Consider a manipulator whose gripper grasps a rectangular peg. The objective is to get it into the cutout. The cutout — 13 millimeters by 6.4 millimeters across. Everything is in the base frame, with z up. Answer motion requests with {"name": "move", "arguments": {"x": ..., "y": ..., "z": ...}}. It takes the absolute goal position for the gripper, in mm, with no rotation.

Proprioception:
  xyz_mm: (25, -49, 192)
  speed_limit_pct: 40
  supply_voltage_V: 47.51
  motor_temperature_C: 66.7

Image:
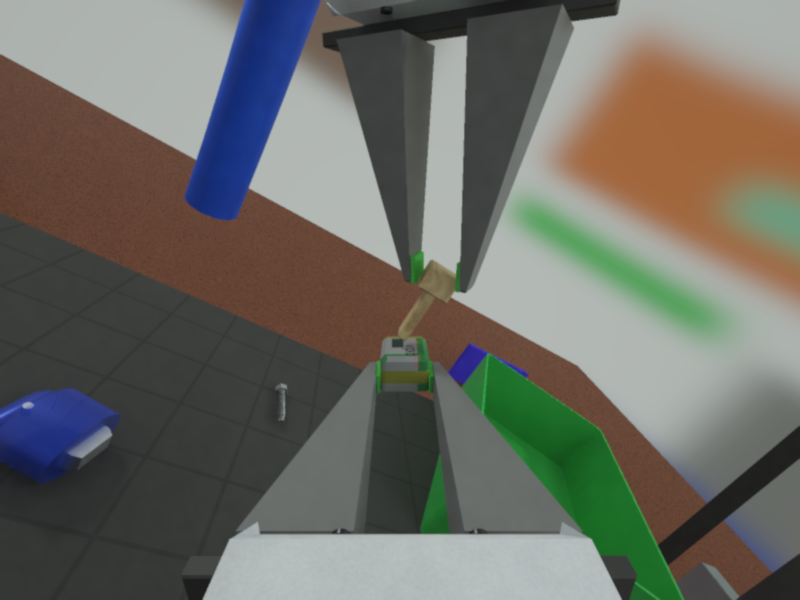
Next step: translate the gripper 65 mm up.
{"name": "move", "arguments": {"x": 25, "y": -49, "z": 257}}
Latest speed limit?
40%
